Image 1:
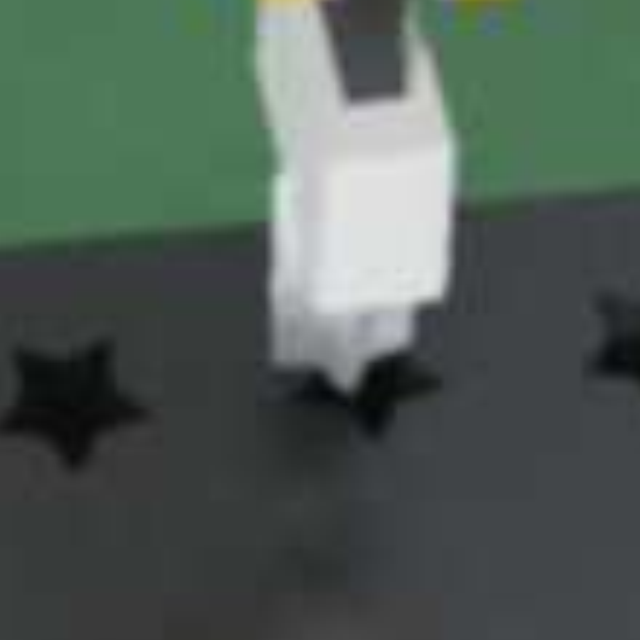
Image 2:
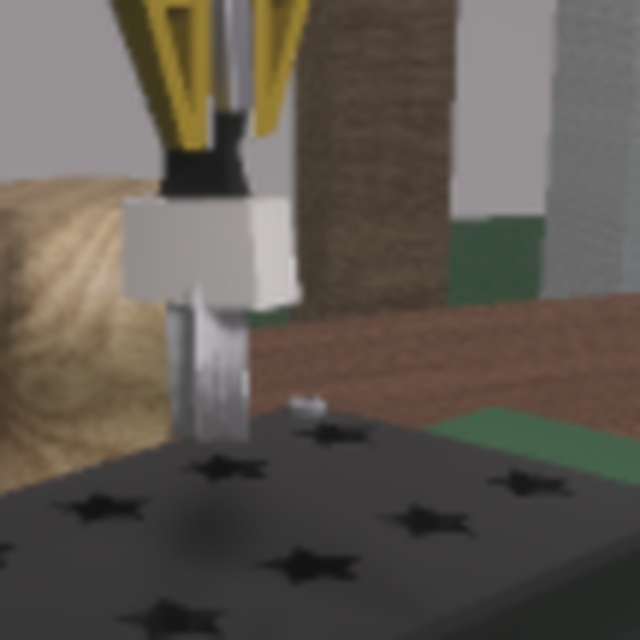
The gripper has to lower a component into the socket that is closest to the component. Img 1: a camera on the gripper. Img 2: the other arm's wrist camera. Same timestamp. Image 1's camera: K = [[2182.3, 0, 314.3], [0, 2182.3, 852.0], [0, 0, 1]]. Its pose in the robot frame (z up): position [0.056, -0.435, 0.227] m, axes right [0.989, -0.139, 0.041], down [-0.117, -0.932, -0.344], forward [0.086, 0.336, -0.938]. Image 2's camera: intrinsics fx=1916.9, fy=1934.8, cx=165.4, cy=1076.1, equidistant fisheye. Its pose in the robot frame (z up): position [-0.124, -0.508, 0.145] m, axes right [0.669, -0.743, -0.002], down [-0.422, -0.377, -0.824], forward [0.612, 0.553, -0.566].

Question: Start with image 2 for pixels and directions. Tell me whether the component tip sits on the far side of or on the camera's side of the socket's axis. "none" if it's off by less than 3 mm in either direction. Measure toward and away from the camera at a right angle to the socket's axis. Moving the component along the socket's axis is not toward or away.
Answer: none

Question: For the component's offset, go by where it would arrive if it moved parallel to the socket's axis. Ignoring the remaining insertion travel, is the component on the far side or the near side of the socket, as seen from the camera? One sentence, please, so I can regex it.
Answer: It is on the near side.

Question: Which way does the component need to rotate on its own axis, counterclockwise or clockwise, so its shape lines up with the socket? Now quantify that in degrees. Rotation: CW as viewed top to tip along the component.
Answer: 3° clockwise

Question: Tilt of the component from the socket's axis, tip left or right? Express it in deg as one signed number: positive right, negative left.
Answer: +3

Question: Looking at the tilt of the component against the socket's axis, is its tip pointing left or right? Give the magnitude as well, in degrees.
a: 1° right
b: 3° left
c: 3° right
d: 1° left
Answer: c

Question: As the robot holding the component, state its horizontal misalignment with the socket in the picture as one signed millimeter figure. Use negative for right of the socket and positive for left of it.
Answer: +2 mm

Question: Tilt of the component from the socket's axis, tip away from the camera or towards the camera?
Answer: Towards

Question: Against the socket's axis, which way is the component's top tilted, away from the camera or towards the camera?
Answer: Away
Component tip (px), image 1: (335, 337)
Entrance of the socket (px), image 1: (365, 372)
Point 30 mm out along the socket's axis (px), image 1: (391, 145)
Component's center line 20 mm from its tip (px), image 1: (347, 170)
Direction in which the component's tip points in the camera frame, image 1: [-0.04, 0.41, 0.91]
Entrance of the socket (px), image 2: (228, 468)
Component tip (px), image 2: (214, 434)
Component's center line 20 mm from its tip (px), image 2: (208, 295)
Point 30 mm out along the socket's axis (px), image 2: (230, 264)
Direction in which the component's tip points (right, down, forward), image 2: [0.05, 0.85, 0.52]
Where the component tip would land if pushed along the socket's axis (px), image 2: (214, 472)
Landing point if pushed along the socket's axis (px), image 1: (332, 374)
